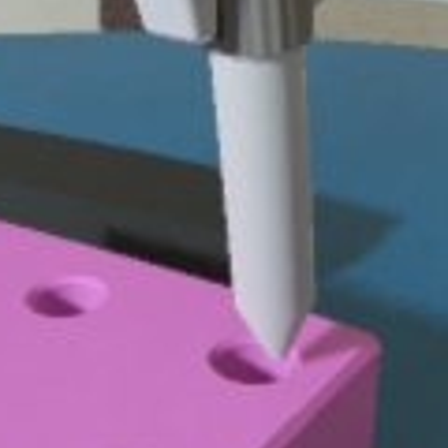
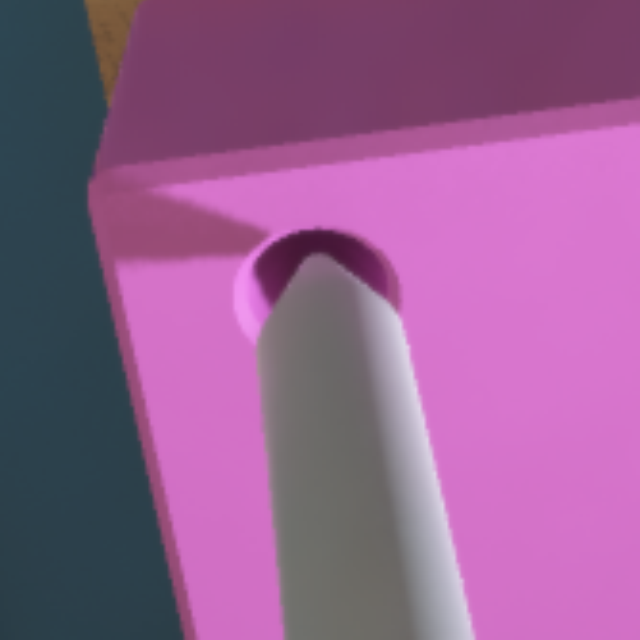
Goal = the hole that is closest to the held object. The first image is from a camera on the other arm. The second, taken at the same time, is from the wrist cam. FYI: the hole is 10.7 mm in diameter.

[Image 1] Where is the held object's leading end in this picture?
x=278, y=354
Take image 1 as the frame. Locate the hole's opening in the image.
x=254, y=358
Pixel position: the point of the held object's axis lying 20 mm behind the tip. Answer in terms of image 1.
x=270, y=226
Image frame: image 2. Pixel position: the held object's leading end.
x=317, y=269
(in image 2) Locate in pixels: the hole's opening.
x=317, y=298
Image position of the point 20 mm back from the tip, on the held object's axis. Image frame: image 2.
x=348, y=458
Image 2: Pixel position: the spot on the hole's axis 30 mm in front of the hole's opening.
x=305, y=610
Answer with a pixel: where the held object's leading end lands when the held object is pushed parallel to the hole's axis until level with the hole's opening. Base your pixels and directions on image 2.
x=318, y=248
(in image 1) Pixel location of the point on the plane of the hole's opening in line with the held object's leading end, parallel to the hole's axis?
x=278, y=370
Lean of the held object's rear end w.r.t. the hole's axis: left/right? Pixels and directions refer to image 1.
Left
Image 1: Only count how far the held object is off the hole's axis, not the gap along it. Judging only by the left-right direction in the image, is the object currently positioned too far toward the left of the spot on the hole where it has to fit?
No
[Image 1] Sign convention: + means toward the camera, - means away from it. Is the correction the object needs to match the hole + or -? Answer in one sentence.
The correction is -.
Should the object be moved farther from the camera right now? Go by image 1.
Yes
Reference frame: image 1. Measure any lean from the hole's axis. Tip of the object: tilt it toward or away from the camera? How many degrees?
Toward, 5.5°
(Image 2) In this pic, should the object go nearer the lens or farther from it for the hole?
Farther
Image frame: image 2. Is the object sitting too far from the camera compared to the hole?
No
